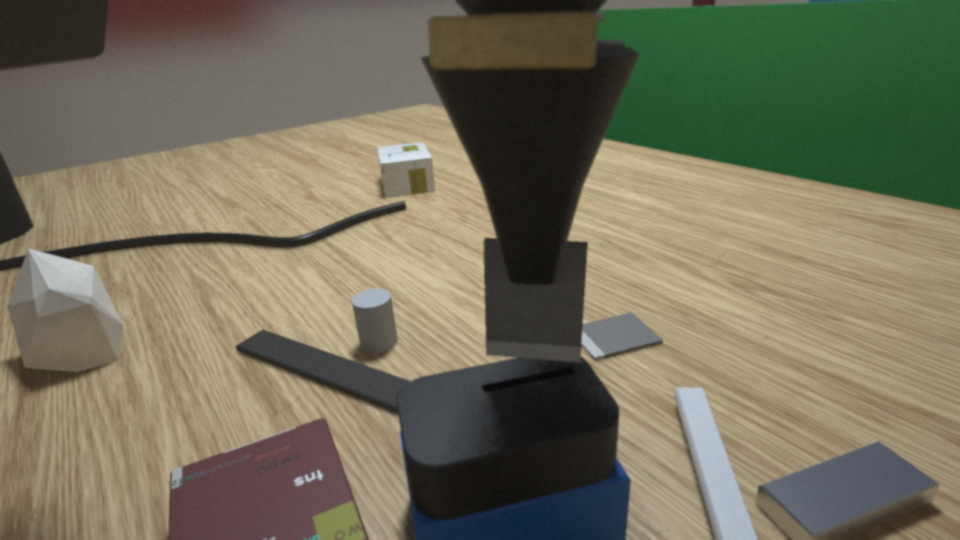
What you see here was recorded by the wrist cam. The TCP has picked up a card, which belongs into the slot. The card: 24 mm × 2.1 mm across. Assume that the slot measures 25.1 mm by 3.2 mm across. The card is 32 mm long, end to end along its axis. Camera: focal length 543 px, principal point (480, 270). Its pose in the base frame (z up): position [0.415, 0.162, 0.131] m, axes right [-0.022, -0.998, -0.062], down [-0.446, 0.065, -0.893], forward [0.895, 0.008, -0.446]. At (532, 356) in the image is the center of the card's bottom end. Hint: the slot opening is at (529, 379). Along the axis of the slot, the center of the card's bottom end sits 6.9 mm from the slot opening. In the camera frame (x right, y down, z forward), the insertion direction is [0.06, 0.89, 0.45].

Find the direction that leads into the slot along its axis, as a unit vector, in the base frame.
[0.00, 0.00, -1.00]
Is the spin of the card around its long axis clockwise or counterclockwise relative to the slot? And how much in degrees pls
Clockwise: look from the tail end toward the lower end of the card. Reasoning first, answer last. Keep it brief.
Across its lower end, its midline runs from (486, 353) to (580, 360)
Matched to the slot, that would run from (487, 364) to (576, 349)
So it's rolled about 23° clockwise
=> clockwise, 23°
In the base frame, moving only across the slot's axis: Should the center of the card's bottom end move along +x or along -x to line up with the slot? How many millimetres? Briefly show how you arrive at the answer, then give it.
Move right ≈ -1.1 mm, along [-0.09, -1.00, 0.00]
Move to the far side ≈ -0.2 mm, along [1.00, -0.09, 0.00]
x: -1.1 × -0.09 + -0.2 × 1.0 = -0.1 mm
=> -x, 0.1 mm
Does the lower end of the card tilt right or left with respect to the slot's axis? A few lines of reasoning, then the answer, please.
Lower end at (532, 356)
20 mm back along its center line: (534, 287)
If it were straight, that would be at (531, 288)
The difference has a component of 2.9 px right
At about 4.18 px/mm, that's 2.9 / 4.18 = 0.7 mm
Its tail end leans asin(0.7 / 20) = 2° that way, so its lower end points left
=> left
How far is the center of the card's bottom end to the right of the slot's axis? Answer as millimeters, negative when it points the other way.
+1.1
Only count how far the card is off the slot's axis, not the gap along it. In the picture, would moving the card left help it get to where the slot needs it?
Yes
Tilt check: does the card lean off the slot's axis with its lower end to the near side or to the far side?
near side
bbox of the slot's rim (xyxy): [481, 366, 576, 392]
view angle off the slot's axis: 52°
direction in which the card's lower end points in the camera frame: [0.02, 0.91, 0.42]
